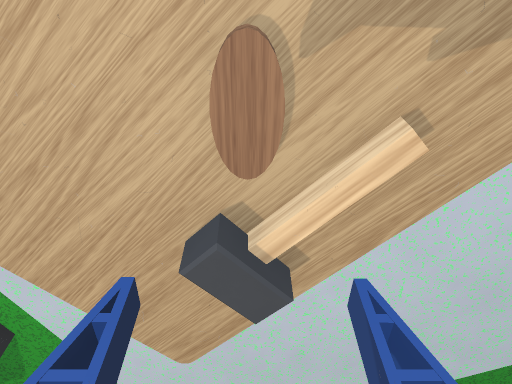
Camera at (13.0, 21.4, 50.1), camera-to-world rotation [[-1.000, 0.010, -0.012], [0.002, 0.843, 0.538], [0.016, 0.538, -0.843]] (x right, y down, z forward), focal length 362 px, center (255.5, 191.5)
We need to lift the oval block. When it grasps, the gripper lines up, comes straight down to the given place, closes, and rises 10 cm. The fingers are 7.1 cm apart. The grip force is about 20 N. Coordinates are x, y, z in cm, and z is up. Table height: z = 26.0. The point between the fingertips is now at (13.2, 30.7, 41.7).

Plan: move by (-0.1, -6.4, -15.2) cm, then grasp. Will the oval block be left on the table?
Yes.
